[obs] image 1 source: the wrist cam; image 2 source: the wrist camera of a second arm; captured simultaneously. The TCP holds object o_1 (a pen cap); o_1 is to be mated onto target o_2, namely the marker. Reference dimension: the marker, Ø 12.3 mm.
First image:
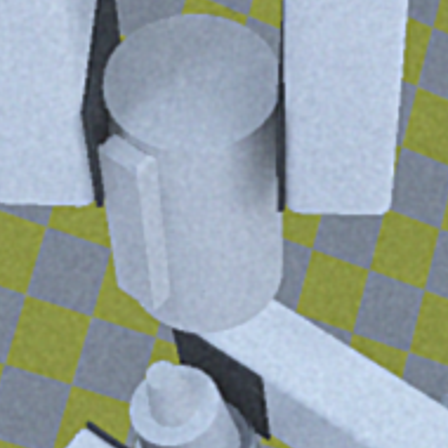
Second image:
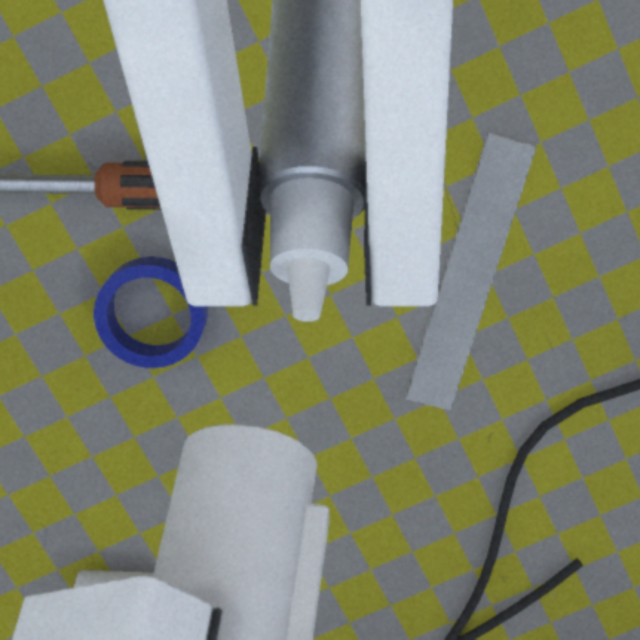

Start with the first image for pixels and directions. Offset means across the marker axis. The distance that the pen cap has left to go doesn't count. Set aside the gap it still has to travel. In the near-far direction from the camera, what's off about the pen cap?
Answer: It's too near the camera.
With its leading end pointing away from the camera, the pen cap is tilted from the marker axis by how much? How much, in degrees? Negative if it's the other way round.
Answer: +3
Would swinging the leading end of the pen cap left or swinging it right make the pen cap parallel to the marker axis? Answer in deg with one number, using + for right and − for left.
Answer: +8
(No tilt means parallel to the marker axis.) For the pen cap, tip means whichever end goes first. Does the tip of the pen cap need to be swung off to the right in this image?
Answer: Yes.
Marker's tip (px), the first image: (160, 374)
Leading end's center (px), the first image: (206, 268)
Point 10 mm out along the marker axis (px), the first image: (142, 331)
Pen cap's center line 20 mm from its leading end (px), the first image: (197, 154)
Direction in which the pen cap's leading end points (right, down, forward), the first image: [0.01, 0.57, 0.82]
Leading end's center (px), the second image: (250, 455)
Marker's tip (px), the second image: (306, 315)
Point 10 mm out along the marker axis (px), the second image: (303, 382)
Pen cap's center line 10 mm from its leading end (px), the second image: (235, 533)
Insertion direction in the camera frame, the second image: [0.00, -0.88, 0.47]
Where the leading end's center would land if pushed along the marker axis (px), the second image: (263, 285)
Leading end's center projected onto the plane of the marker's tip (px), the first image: (244, 377)
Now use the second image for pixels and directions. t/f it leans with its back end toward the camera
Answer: true
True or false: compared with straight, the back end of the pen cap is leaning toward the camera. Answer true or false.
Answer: true
